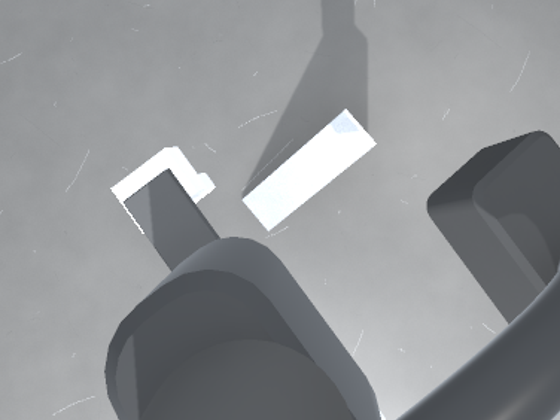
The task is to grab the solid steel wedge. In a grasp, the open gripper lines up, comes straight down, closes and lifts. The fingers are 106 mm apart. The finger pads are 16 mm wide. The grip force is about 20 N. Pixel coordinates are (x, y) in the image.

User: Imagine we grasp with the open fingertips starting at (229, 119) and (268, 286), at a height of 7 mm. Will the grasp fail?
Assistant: Yes.
